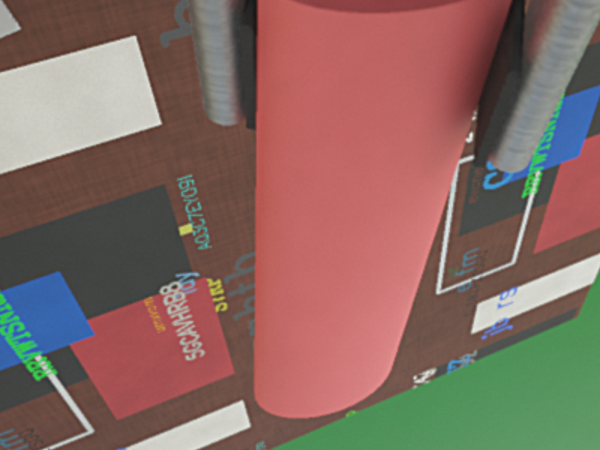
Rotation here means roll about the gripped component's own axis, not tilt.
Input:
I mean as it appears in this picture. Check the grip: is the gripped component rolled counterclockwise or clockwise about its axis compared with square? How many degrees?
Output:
counterclockwise, 32 degrees
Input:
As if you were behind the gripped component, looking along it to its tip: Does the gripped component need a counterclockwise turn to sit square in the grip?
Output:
no
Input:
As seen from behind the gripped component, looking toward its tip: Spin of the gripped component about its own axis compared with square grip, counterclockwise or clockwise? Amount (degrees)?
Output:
counterclockwise, 32 degrees
